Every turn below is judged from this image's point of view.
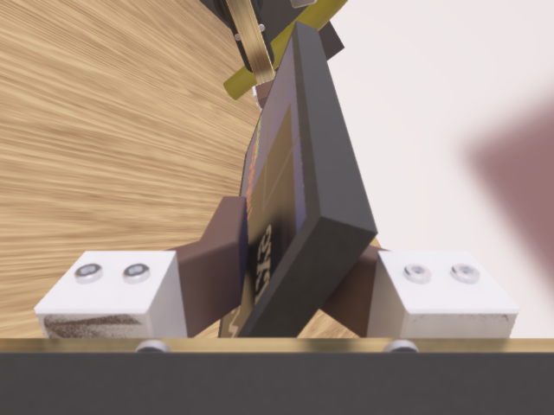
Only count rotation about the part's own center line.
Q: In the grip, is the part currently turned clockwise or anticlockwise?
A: Clockwise
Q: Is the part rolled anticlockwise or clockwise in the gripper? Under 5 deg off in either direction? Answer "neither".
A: Clockwise
